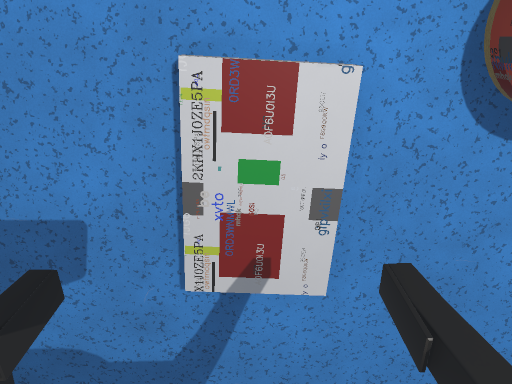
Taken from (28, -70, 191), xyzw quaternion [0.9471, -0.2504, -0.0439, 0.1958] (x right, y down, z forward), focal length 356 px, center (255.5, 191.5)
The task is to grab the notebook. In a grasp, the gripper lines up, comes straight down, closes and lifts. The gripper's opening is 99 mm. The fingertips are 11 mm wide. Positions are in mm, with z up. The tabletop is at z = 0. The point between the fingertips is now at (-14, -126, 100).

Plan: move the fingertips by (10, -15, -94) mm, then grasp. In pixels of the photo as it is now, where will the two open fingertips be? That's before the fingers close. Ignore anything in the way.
(174, 190) and (350, 187)

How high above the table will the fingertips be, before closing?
6 mm

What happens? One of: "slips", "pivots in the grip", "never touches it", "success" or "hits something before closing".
success
